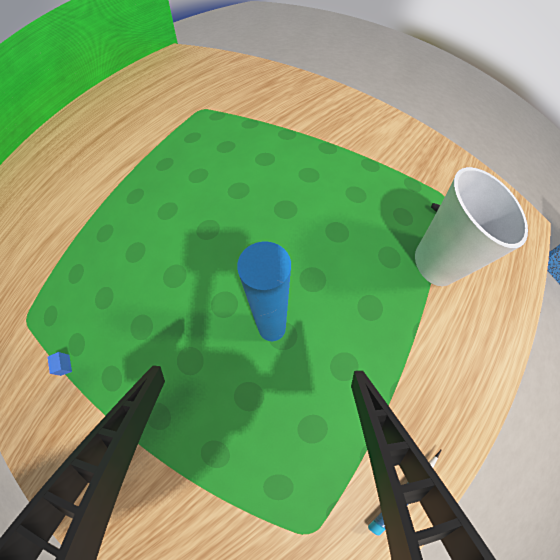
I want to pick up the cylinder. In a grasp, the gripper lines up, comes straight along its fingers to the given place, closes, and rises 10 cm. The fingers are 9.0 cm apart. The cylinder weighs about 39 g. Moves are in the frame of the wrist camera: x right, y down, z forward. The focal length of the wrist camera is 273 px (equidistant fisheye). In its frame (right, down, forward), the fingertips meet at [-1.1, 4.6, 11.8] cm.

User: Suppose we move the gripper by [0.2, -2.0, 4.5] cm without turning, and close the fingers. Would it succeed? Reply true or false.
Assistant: false

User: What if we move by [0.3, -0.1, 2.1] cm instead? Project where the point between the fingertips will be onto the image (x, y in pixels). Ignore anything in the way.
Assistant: [264, 365]
